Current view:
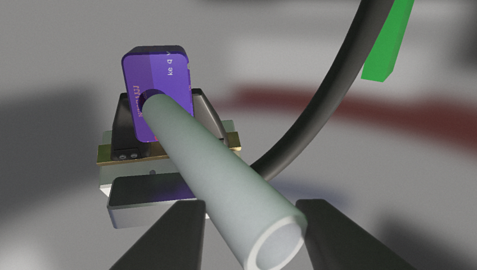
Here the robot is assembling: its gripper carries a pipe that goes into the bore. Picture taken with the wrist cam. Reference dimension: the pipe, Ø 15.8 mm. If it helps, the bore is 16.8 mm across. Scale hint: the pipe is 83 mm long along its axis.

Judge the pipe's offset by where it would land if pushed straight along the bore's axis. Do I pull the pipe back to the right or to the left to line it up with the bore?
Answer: left
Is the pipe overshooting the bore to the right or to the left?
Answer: right
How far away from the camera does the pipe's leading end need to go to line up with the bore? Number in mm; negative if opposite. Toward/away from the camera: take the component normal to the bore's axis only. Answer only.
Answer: 5.3
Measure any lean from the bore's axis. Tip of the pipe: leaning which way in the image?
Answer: Left
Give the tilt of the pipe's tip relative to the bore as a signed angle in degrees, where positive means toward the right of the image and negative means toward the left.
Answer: -17°
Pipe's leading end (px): [160, 111]
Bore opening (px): [154, 104]
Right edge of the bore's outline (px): [170, 107]
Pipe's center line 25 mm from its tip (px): [178, 132]
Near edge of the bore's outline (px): [156, 89]
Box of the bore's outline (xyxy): [137, 88, 170, 118]
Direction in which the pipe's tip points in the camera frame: [-0.51, -0.39, 0.77]
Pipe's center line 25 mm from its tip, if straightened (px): [157, 133]
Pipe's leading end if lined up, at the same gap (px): [150, 120]
